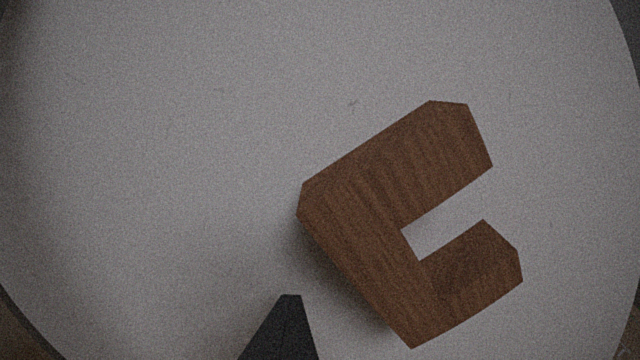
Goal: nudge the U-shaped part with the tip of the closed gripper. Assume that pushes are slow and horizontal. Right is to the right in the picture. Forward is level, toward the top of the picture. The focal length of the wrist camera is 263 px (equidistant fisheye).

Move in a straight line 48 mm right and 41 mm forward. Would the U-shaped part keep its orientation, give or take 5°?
No.
